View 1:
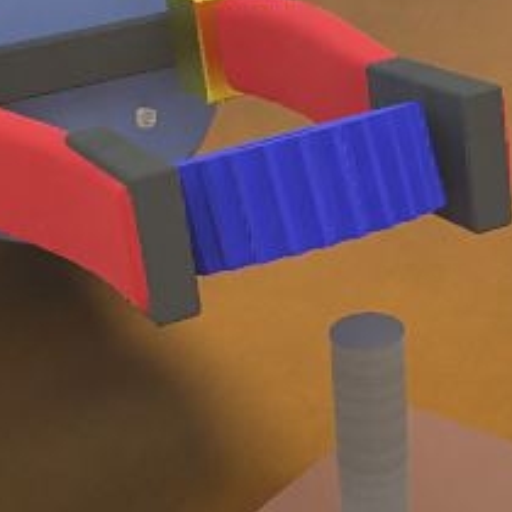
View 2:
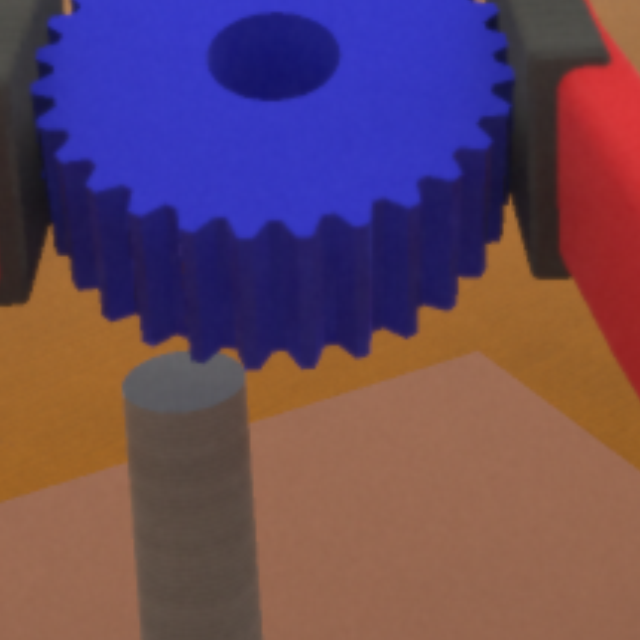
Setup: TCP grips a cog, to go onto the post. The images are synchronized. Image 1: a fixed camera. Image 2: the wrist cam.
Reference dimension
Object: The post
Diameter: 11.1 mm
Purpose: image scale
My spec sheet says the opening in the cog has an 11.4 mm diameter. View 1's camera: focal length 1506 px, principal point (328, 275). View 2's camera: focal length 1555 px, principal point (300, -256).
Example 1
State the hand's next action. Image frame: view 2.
Tilt the cog's tail end 23.7 degrees further from the camera, pivoting on its lower end. Move the cog 9.6 mm to the left. Then slide it straight on.
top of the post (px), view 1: (367, 330)
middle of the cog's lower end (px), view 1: (303, 238)
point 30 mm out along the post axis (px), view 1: (358, 141)
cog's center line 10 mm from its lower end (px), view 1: (284, 168)
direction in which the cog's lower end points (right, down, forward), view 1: [0.25, 0.96, 0.12]
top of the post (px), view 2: (184, 380)
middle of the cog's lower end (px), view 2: (278, 179)
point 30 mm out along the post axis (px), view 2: (161, 55)
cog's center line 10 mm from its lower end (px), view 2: (275, 94)
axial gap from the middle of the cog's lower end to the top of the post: 17.9 mm
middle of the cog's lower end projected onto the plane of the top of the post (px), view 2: (290, 371)
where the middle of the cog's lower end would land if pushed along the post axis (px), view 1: (310, 350)
